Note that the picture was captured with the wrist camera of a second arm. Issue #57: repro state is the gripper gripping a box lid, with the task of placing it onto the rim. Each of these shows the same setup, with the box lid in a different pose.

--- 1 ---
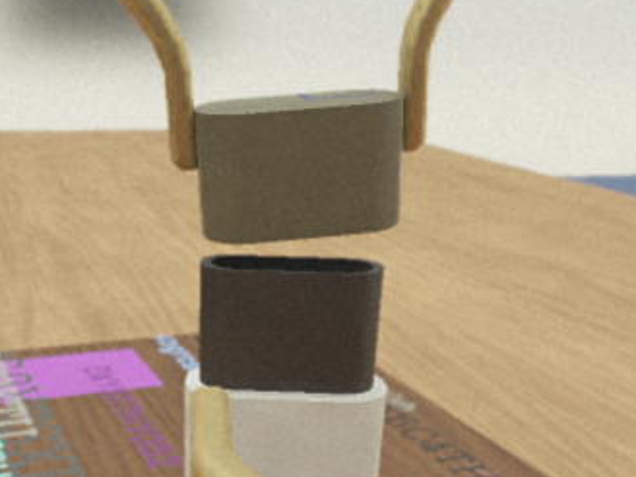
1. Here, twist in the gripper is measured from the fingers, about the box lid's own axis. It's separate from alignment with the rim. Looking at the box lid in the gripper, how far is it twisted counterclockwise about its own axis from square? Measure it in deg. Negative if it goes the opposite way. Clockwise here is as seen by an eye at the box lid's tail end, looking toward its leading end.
0.0

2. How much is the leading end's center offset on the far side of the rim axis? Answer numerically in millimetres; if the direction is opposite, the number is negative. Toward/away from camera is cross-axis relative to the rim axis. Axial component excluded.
10

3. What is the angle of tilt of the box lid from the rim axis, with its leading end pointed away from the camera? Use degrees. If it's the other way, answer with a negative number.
5.1
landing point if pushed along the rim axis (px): x=298, y=252
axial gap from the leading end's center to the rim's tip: 5 mm

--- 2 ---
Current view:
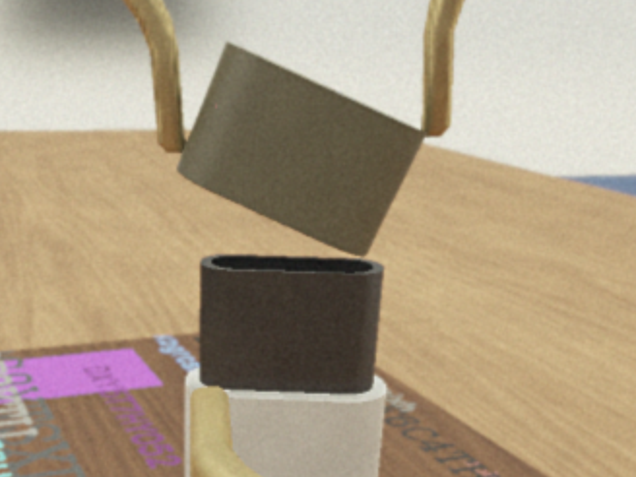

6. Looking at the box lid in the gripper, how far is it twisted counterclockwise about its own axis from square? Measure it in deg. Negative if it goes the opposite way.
-5.4

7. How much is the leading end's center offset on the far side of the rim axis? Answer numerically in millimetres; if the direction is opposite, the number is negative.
0
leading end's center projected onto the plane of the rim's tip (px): x=269, y=262
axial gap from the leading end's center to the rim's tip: 10 mm

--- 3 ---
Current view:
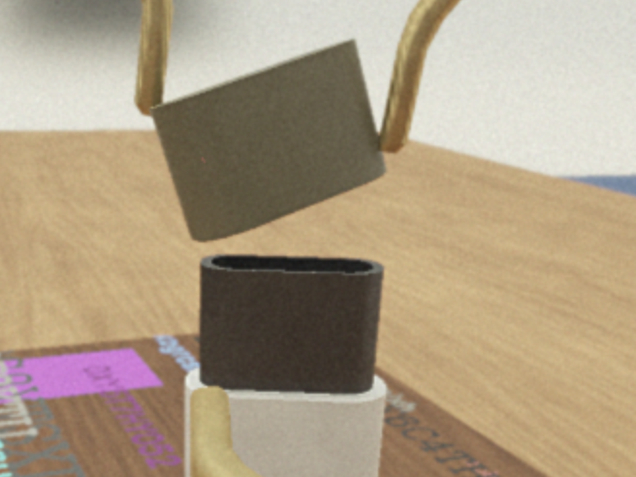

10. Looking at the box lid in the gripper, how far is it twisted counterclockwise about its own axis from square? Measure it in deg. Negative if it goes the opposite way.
25.6

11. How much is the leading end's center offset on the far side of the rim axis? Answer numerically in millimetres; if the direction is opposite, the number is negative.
-2
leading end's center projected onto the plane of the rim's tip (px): x=286, y=265
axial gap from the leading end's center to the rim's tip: 12 mm

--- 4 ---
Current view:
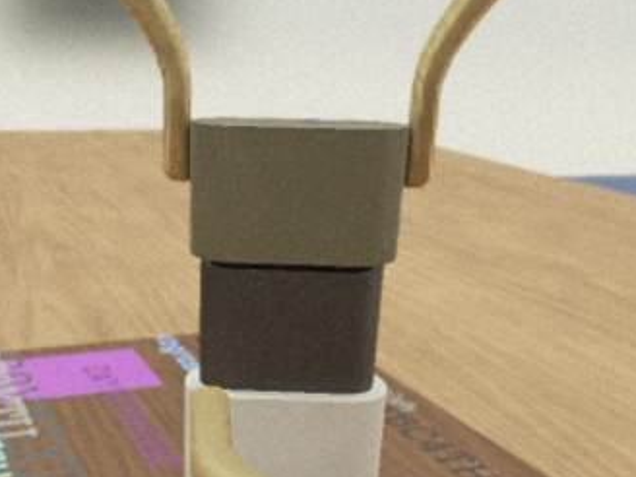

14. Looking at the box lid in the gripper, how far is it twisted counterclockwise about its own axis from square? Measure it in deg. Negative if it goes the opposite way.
0.0

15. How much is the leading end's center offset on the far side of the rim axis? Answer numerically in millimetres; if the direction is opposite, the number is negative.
0

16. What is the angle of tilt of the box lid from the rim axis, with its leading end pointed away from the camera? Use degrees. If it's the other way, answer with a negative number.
0.0
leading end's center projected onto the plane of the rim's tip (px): x=291, y=263
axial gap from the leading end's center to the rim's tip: 2 mm

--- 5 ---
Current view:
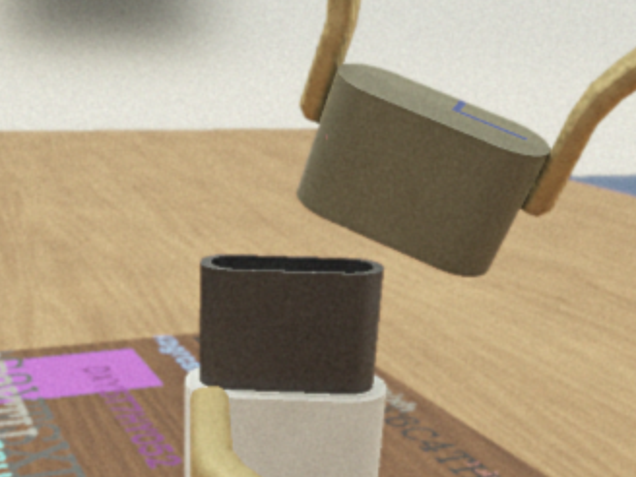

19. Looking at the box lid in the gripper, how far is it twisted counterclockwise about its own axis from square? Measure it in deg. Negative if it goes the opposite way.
0.0

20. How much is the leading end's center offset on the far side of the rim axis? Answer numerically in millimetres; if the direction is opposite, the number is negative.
4

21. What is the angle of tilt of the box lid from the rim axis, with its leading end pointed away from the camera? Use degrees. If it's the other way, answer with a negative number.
13.5
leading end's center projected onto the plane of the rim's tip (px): x=388, y=264
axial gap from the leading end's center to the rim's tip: 7 mm

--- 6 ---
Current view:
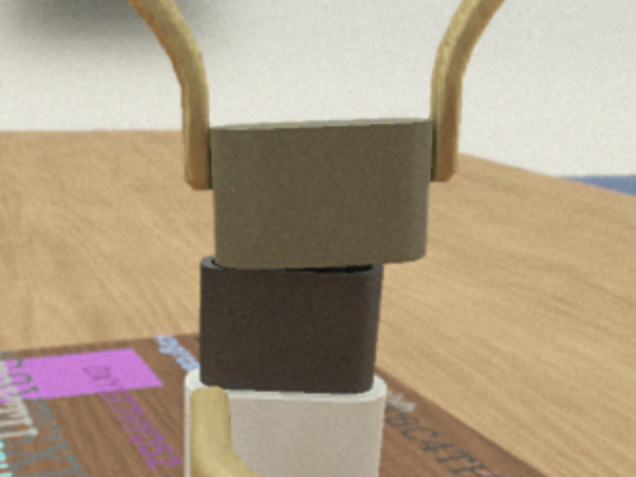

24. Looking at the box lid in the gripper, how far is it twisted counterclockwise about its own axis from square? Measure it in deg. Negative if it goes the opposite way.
2.6

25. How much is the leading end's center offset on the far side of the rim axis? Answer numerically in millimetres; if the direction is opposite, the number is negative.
-3

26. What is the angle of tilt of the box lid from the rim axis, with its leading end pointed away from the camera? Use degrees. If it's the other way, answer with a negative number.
-1.7
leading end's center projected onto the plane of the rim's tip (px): x=319, y=268
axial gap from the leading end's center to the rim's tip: 2 mm

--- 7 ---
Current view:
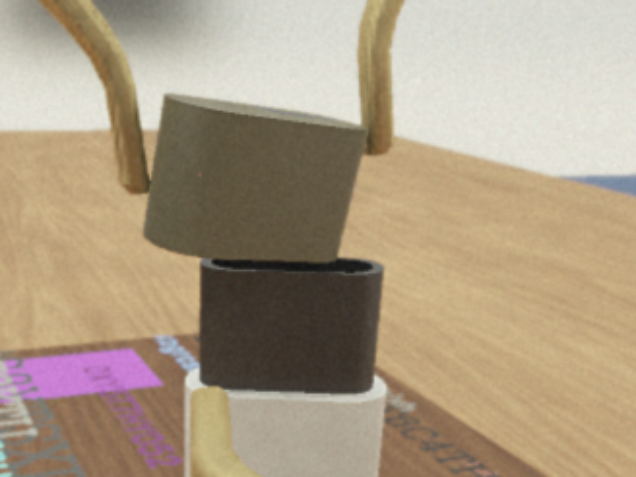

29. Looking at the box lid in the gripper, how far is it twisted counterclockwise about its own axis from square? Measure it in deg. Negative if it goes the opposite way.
14.9

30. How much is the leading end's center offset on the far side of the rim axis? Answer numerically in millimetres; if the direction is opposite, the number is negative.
-7

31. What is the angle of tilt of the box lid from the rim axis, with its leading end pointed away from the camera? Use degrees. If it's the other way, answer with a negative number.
0.3
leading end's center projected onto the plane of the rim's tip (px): x=242, y=270
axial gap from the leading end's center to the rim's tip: 5 mm

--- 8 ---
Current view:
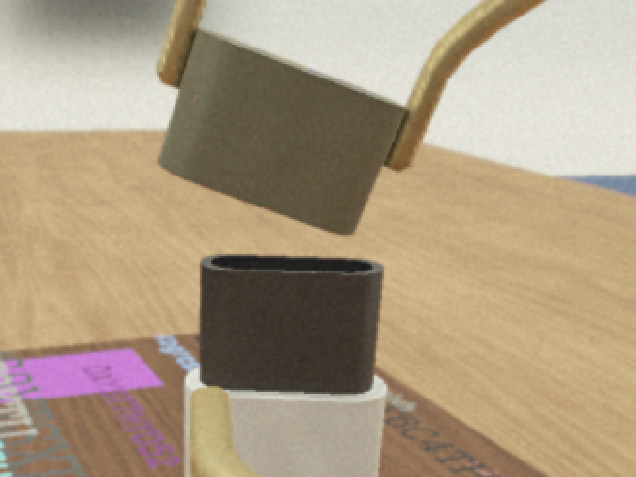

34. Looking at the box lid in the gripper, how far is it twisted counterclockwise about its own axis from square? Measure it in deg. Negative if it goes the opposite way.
0.0

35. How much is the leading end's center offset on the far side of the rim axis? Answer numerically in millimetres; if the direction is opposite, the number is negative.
0

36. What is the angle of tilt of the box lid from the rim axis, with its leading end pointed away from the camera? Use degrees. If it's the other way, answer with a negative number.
1.0
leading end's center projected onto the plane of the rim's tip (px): x=254, y=261
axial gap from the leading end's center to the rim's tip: 13 mm
